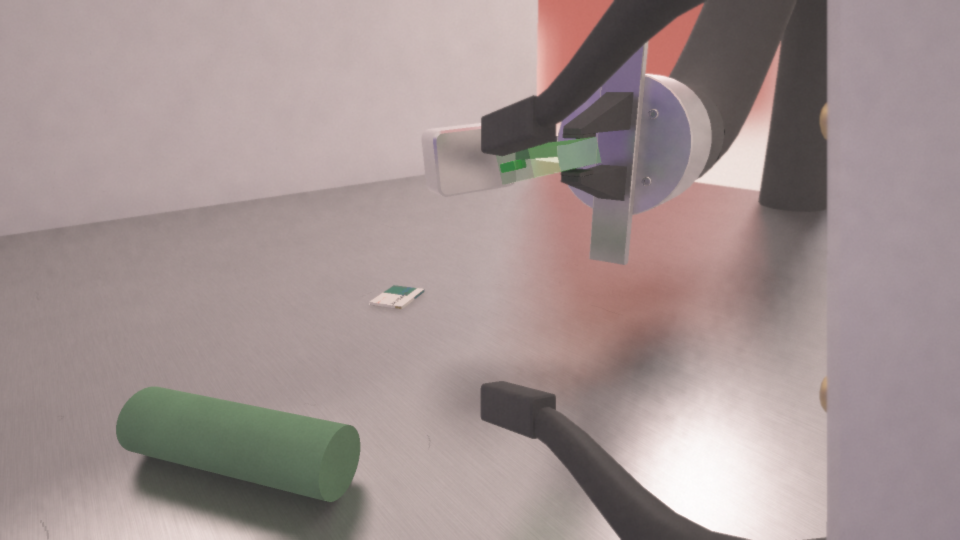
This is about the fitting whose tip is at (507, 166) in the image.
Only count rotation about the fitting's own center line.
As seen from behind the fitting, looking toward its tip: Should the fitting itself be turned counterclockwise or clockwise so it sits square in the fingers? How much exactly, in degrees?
Counterclockwise, 16°
